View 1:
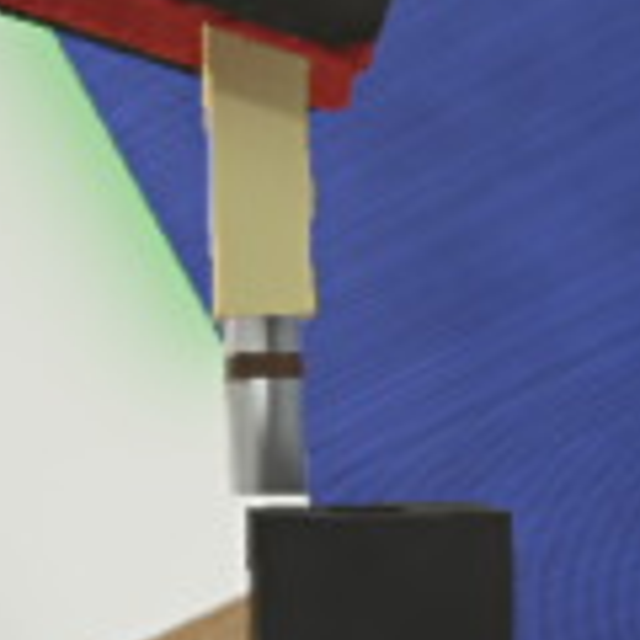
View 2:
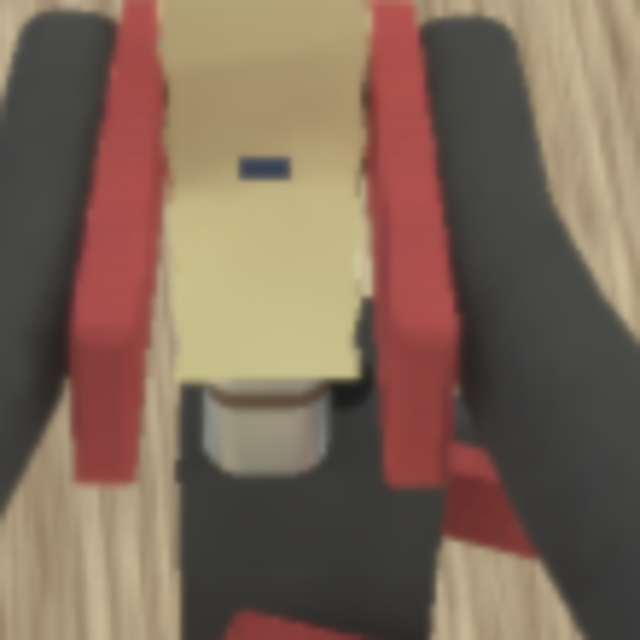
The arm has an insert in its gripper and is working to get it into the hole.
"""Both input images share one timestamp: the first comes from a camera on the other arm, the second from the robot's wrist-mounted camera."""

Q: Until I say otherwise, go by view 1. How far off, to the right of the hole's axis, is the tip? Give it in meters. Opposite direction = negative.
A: -0.005
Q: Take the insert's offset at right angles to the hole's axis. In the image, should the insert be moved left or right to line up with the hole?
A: Right
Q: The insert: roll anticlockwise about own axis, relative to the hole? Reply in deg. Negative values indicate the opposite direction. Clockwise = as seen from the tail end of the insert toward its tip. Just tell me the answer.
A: 0.6
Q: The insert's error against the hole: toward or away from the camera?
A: Away
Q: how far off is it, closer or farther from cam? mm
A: farther, 2 mm
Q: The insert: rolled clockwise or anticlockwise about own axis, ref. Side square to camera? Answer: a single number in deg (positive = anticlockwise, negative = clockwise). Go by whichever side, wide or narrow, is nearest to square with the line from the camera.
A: 3.3
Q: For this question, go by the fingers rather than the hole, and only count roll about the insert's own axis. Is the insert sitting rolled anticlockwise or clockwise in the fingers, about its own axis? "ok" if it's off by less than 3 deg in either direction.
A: ok
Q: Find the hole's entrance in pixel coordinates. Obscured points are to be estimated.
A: [369, 508]
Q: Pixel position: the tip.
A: [267, 495]
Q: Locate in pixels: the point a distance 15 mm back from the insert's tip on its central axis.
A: [257, 197]
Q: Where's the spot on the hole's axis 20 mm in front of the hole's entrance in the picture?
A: [359, 101]
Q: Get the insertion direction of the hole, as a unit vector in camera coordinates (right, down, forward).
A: [0.02, 0.99, 0.16]
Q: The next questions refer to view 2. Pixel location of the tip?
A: [267, 445]
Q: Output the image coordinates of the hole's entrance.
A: [312, 379]
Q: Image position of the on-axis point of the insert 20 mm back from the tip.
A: [265, 198]
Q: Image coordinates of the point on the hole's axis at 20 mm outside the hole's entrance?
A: [320, 133]
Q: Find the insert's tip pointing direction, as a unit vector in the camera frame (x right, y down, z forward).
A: [-0.02, 0.76, 0.65]
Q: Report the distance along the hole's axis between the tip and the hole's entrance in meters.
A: 0.001 m
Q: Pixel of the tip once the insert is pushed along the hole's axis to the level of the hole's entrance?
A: [267, 453]
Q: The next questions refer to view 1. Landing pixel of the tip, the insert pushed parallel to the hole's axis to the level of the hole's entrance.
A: [267, 509]
